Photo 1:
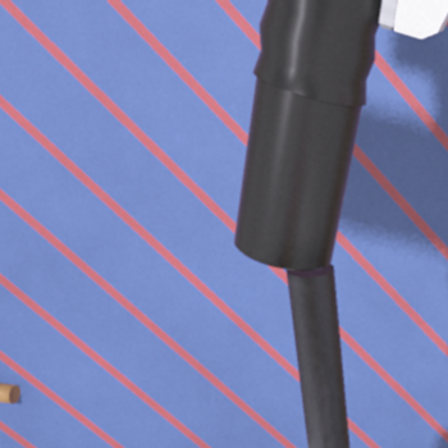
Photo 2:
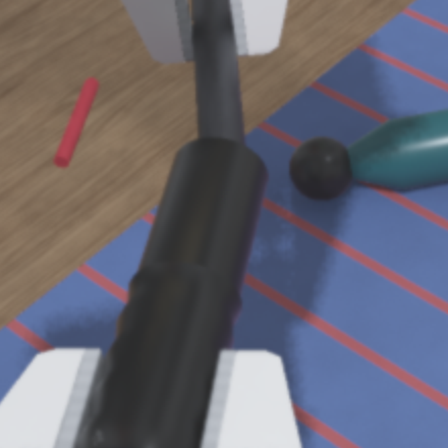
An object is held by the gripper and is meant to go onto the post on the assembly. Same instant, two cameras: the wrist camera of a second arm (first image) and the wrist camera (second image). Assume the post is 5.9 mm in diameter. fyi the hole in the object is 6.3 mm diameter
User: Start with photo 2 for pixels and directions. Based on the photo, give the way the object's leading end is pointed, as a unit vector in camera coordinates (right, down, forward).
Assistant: [0.03, -0.69, 0.72]

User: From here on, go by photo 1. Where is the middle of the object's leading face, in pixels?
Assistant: [283, 252]

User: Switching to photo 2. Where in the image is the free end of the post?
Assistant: [225, 193]

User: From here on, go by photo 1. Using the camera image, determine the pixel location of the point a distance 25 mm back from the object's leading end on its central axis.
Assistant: [322, 21]

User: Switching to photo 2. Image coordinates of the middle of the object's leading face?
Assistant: [221, 169]

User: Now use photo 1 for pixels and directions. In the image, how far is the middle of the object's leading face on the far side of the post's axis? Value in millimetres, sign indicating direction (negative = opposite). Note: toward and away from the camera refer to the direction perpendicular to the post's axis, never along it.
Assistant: -7.4

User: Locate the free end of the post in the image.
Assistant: [310, 268]

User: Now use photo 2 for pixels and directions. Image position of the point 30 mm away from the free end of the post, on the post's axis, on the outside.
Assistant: [239, 389]

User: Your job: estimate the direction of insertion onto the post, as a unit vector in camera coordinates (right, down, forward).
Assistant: [-0.22, -0.63, 0.74]

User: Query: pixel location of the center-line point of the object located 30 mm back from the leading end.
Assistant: [158, 395]

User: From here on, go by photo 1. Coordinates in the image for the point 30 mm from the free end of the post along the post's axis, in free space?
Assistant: [282, 5]

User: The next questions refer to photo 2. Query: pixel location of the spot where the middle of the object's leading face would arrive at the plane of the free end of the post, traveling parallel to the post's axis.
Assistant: [219, 141]

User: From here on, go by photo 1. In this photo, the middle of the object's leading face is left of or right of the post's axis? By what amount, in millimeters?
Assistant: left, 2.8 mm

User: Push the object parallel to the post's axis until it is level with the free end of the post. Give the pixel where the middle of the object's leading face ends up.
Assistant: [288, 293]

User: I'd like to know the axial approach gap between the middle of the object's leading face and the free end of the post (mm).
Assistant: 5.1 mm

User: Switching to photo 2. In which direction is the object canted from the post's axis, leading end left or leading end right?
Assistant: right

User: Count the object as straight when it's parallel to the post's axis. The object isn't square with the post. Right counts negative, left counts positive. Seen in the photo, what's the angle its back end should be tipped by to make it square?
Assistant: -14°

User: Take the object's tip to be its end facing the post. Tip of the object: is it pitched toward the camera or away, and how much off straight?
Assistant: Toward, 5°

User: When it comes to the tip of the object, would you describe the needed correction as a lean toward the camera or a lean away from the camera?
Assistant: Away
